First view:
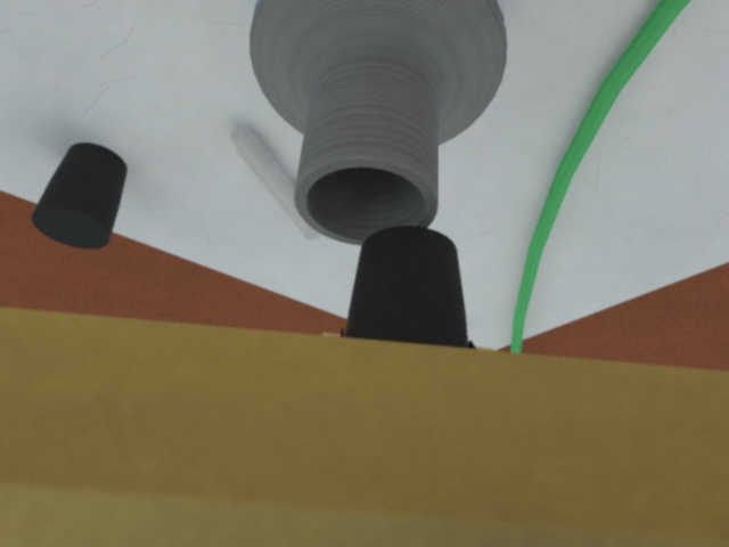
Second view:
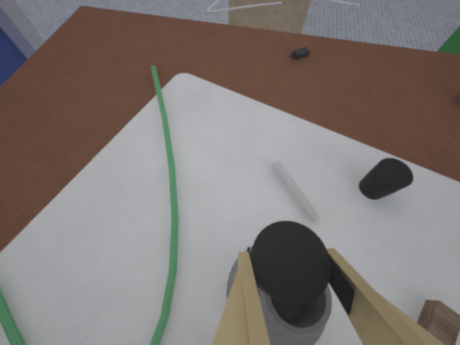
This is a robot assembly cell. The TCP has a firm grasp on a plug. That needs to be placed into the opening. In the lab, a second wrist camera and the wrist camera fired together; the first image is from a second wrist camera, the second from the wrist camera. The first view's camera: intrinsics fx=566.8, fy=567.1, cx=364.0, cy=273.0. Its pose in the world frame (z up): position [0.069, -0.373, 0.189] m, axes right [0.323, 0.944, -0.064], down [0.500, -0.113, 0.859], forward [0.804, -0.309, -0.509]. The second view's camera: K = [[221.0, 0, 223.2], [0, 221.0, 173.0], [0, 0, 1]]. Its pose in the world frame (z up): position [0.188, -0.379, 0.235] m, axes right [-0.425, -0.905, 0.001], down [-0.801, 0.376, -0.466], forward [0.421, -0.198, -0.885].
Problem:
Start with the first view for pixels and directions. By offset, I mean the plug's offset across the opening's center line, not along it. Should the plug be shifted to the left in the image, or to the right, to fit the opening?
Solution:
It should be shifted to the left.
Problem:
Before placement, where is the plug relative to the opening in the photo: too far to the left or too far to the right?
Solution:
It's too far to the right.
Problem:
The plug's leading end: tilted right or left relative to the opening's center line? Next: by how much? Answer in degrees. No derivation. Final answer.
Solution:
0 deg
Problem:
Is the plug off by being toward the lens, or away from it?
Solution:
Away from the lens, 14 mm.
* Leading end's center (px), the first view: (408, 253)
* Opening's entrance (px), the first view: (365, 207)
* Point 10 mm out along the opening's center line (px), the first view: (363, 242)
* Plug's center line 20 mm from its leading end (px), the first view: (406, 324)
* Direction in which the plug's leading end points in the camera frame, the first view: [0.06, -0.86, 0.51]
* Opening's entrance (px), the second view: (297, 294)
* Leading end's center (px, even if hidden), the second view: (272, 267)
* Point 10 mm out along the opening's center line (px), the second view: (304, 294)
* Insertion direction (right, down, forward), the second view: [0.00, 0.47, 0.88]
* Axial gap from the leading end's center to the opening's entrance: 4 mm
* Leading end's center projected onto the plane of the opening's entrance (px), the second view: (270, 268)
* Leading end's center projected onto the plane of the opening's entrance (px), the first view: (408, 241)
